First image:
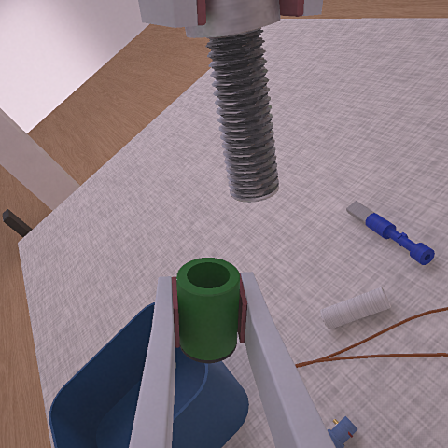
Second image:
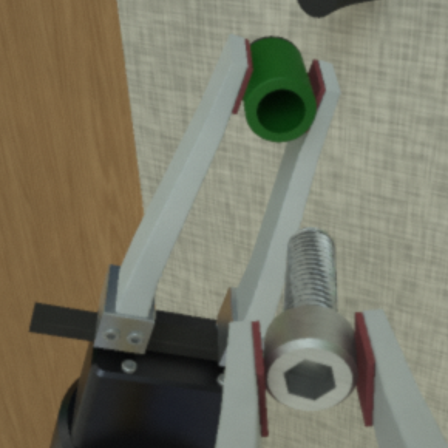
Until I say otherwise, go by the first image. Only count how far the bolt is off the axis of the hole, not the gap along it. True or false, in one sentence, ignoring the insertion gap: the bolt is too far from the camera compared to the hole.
False, it is not too far from the camera.

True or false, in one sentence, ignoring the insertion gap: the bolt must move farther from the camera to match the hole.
True, it must move farther from the camera.

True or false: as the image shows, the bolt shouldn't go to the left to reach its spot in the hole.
False

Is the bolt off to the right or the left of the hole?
It's off to the right.

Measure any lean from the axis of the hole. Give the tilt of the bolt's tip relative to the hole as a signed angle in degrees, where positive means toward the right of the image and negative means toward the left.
+10°

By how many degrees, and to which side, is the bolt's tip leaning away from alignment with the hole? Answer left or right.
10 degrees, right

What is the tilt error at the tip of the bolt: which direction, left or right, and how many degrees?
Right, 10°
